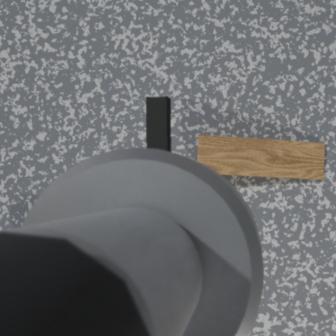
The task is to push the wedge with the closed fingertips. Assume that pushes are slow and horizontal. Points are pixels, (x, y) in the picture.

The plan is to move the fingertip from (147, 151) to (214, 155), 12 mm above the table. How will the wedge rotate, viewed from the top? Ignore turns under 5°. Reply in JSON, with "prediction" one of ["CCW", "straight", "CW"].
{"prediction": "straight"}
